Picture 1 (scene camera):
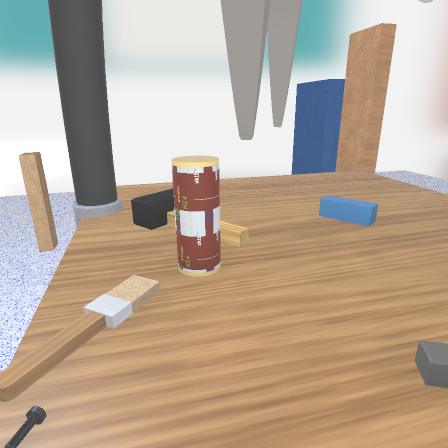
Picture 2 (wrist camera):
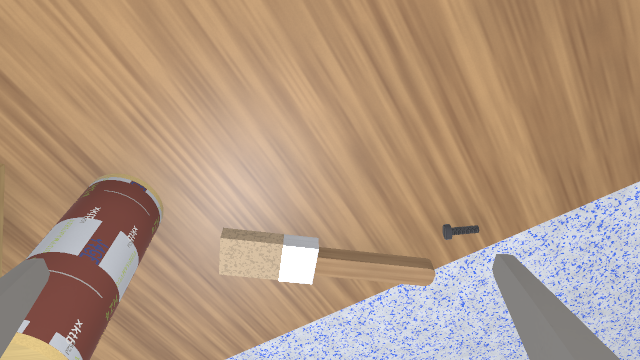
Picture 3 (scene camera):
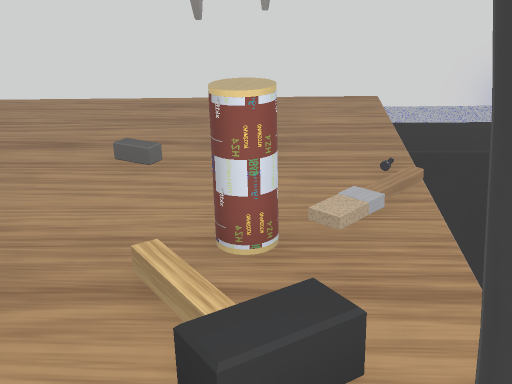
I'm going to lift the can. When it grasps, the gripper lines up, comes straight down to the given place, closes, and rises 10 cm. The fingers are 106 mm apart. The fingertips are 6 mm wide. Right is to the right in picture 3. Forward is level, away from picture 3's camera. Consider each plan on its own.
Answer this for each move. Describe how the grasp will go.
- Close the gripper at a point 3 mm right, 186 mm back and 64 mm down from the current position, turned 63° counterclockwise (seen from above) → A finger catches its edge, and pushes it aside.
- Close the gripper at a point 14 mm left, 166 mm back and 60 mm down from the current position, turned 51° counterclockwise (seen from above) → It slips out as the fingers close.
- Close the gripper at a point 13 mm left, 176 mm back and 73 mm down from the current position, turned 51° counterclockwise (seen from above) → It slips out as the fingers close.
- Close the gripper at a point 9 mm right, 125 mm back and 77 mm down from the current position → A finger catches its edge, and pushes it aside.
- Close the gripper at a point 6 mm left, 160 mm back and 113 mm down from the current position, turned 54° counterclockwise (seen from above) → It's held firmly, and lifts cleanly.
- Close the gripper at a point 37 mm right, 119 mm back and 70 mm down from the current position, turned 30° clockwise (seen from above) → A finger hits the can on the way in.
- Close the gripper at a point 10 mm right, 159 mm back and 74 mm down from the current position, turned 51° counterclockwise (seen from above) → It's held firmly, and lifts cleanly.
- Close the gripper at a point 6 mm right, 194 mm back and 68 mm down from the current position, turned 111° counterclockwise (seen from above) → The fingers miss it, and close on air.
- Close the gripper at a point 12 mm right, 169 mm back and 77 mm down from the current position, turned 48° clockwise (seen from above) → It's held firmly, and lifts cleanly.
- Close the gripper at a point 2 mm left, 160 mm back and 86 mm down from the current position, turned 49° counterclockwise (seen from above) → It's held firmly, and lifts cleanly.
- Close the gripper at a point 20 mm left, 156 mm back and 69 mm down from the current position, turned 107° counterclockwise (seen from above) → A finger hits the can on the way in.
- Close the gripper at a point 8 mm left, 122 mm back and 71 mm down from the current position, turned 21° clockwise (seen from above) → The fingers miss it, and close on air.
